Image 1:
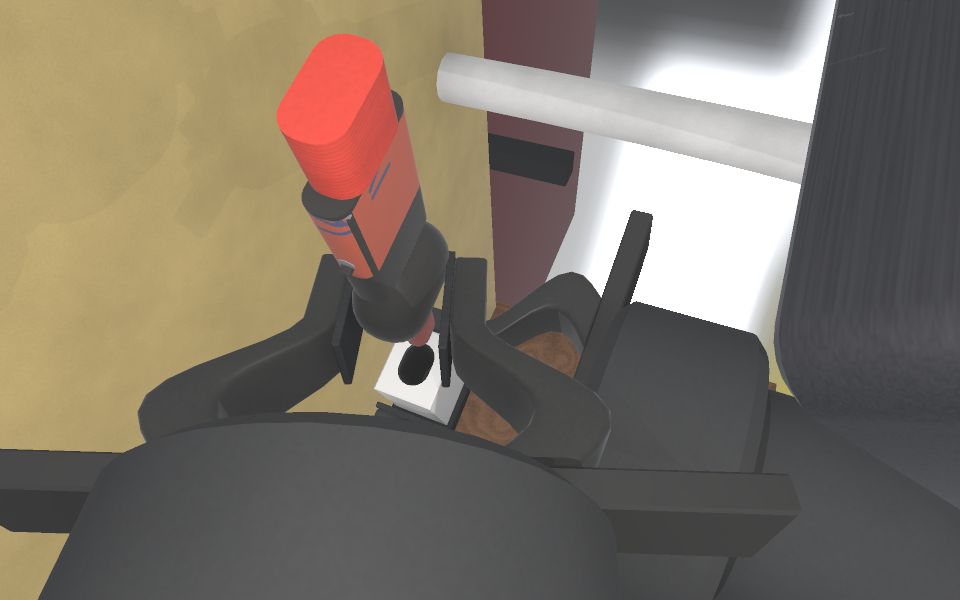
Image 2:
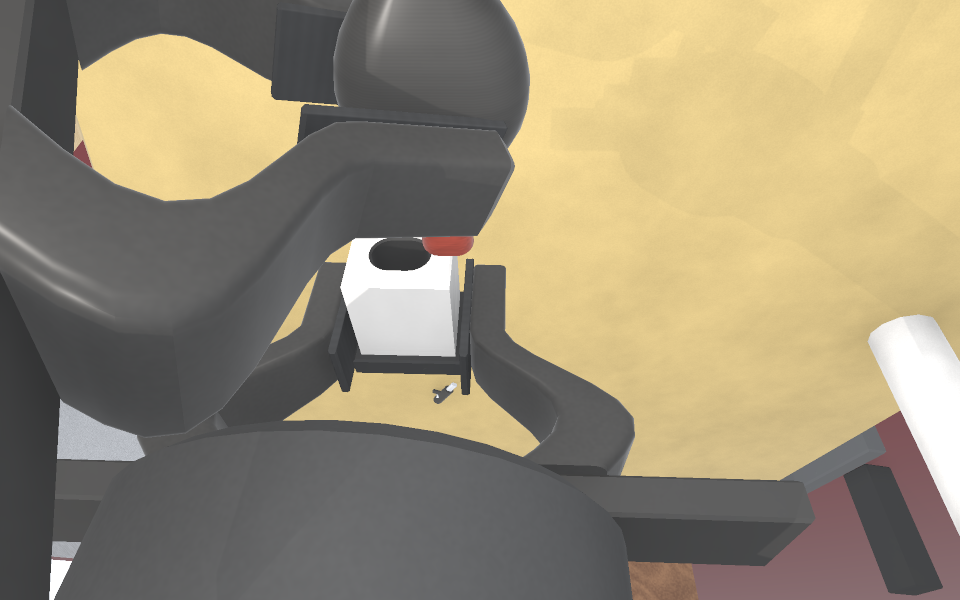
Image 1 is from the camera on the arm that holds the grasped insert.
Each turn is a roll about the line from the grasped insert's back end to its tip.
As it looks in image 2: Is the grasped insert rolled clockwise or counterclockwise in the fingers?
Clockwise
